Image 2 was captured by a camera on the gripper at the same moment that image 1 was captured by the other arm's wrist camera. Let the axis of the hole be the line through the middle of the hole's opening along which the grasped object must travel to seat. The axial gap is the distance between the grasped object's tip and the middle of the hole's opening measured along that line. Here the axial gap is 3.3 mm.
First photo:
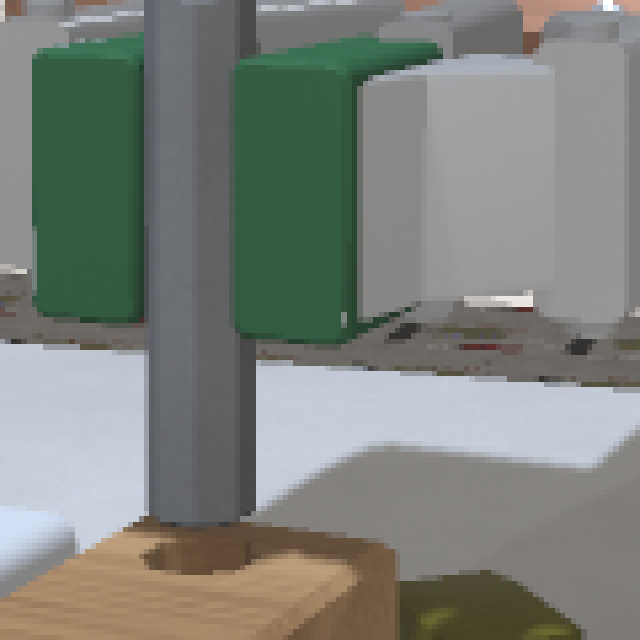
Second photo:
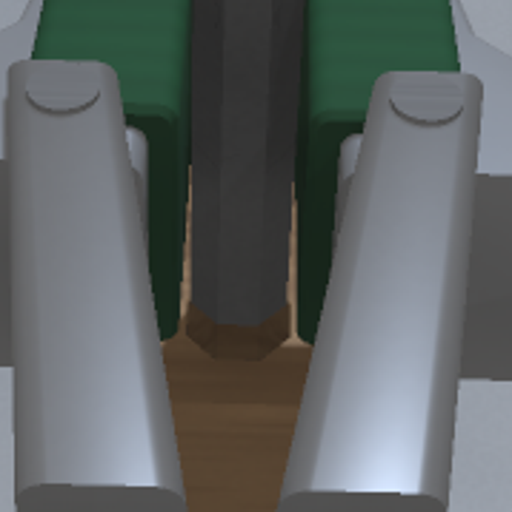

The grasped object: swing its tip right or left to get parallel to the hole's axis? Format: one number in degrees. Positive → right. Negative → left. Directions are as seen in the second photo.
0
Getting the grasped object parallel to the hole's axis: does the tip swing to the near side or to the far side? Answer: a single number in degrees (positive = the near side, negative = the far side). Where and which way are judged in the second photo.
0
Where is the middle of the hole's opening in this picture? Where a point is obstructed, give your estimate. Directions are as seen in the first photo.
(200, 555)
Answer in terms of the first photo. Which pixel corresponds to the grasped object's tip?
(200, 514)
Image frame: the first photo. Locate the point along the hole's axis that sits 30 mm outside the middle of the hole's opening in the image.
(199, 180)
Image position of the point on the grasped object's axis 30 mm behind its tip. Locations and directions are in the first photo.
(200, 138)
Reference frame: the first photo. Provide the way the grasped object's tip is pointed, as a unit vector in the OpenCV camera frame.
[0.00, 1.00, 0.05]
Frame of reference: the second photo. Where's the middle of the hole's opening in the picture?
(238, 318)
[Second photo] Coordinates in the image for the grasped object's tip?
(238, 291)
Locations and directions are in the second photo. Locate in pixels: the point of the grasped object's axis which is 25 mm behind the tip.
(246, 64)
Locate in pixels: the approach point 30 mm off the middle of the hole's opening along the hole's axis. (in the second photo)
(247, 45)
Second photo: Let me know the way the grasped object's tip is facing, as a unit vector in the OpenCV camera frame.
[-0.04, 0.84, 0.54]
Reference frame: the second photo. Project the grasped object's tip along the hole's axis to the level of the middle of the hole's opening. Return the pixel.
(238, 318)
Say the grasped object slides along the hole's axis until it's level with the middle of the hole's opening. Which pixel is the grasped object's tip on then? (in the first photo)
(200, 555)
